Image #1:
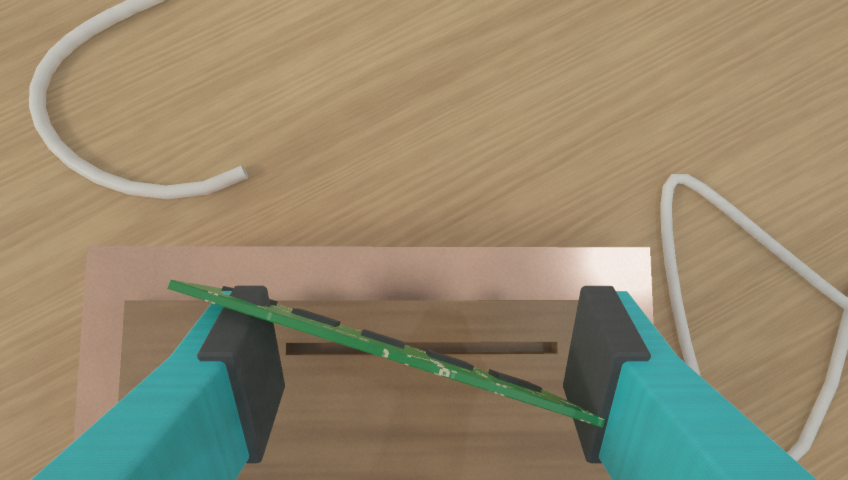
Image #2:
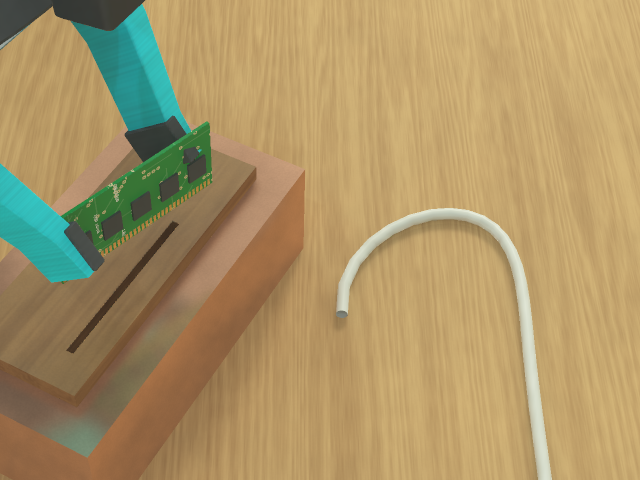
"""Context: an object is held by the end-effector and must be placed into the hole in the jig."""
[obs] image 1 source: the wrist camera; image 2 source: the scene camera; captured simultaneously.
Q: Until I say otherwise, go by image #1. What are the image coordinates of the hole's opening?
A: (422, 348)
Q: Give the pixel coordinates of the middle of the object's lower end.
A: (388, 343)
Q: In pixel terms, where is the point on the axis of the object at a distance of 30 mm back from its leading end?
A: (388, 351)
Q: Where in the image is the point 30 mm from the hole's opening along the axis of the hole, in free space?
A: (426, 361)
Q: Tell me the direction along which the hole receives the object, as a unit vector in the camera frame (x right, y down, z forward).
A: [-0.03, 0.11, 0.99]
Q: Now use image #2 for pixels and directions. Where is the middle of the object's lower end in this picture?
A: (139, 230)
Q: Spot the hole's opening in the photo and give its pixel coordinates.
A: (125, 284)
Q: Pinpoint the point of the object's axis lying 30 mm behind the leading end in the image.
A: (132, 181)
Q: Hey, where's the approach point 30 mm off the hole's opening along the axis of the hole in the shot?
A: (117, 235)
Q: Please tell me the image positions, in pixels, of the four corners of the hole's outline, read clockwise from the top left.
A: (172, 221), (178, 223), (73, 353), (66, 349)
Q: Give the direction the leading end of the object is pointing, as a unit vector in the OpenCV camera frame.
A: [-0.04, 0.61, 0.79]
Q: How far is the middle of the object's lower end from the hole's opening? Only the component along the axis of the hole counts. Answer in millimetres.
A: 26.3 mm
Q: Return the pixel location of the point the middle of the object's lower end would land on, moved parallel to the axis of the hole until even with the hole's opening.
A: (144, 272)
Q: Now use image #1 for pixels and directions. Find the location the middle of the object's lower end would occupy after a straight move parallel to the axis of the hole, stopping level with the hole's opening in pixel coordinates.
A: (391, 335)
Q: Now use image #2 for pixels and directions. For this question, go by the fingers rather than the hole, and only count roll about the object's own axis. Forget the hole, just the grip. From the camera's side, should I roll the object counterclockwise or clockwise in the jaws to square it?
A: counterclockwise
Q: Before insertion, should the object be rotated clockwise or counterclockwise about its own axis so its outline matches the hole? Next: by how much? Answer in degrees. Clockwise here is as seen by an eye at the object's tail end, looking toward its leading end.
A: Counterclockwise, 18°
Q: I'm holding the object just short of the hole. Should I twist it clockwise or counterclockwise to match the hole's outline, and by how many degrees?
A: Counterclockwise, 18 degrees.
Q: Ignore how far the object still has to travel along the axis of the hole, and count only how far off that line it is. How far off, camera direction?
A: 4.4 mm too far from the camera.
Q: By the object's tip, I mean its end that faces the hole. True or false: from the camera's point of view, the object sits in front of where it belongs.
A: False
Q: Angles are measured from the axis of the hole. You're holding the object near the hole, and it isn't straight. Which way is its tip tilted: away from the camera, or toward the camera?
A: away
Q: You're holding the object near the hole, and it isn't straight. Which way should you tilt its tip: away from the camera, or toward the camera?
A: toward
